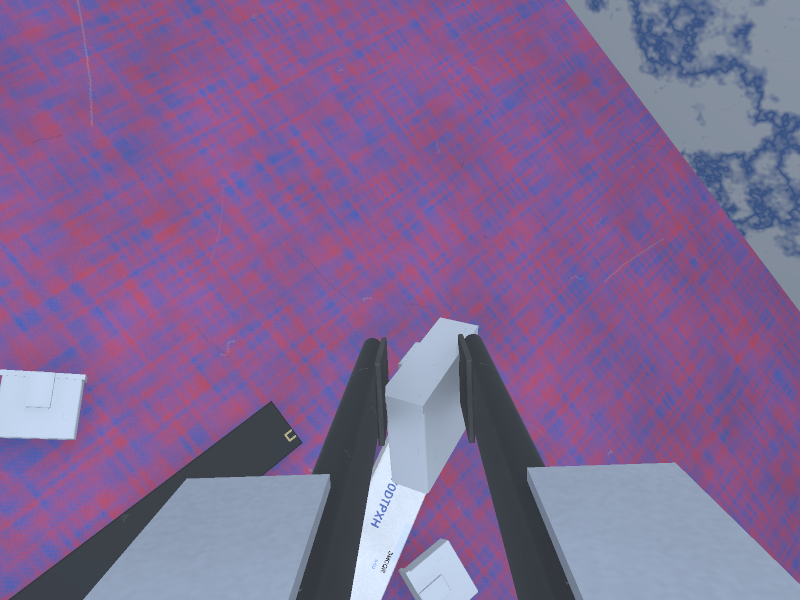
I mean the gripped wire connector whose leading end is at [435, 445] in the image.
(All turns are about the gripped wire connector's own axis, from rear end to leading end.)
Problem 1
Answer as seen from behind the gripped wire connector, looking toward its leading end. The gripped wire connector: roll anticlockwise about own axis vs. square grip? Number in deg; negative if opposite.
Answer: -26

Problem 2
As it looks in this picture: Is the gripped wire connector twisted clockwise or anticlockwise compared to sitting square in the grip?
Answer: Clockwise

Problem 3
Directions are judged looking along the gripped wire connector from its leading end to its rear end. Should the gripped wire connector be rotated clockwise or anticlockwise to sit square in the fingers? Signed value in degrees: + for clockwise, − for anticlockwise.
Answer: +26

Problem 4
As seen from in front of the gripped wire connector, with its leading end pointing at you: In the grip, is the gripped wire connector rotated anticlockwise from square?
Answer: Yes

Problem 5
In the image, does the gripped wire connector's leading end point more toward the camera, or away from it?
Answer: Away
